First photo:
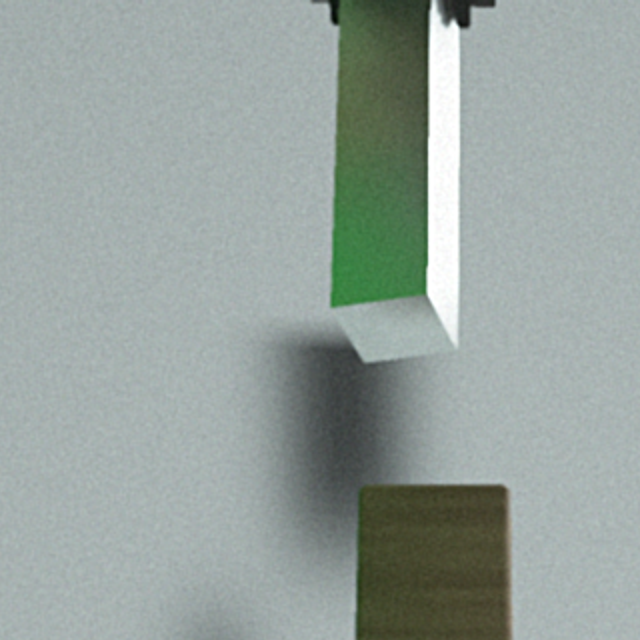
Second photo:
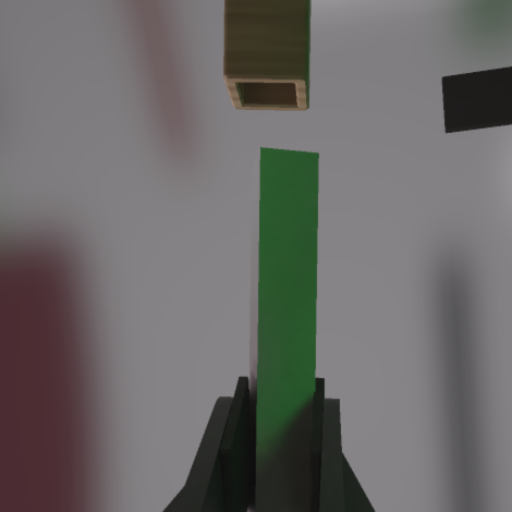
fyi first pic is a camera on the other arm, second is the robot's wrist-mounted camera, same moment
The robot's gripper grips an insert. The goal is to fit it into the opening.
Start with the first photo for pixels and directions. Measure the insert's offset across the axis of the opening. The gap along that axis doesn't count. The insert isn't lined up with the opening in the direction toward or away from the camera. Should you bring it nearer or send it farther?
Farther
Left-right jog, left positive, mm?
-3.5 mm
